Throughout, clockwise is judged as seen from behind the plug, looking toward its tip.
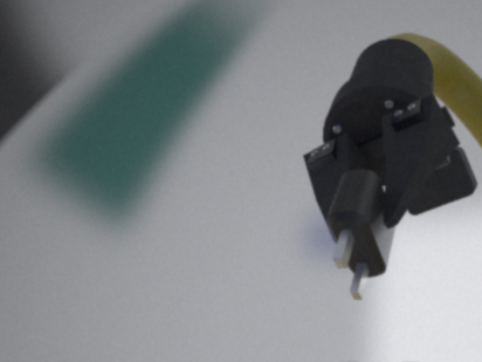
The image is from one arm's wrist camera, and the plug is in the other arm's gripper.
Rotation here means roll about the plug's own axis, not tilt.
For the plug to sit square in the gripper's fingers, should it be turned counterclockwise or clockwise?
Clockwise
